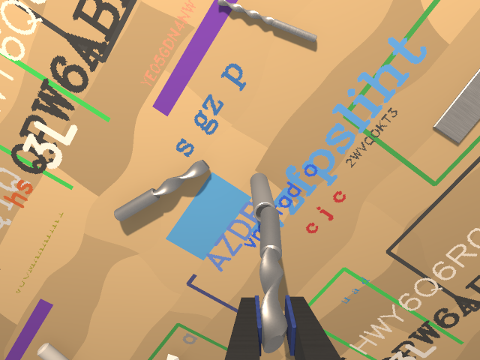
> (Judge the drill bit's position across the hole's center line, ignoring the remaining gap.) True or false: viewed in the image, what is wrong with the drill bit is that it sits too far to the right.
True

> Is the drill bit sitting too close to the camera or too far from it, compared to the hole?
Too close

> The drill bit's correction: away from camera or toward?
Away from the camera.

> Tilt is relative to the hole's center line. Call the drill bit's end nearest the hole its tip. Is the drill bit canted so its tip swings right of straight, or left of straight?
Right

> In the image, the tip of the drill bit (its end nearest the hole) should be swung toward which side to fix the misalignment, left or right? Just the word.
left

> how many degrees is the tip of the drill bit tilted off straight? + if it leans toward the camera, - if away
+5°
